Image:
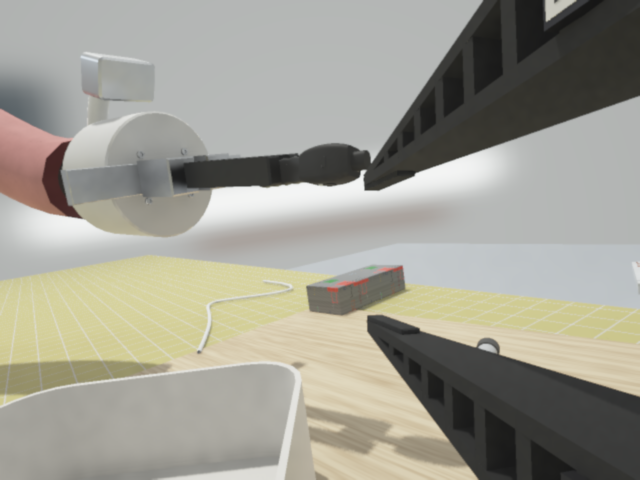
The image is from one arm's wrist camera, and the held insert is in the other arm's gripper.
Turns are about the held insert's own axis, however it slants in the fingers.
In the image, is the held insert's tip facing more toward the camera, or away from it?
toward

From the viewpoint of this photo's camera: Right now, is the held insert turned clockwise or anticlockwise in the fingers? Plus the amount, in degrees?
clockwise, 16 degrees
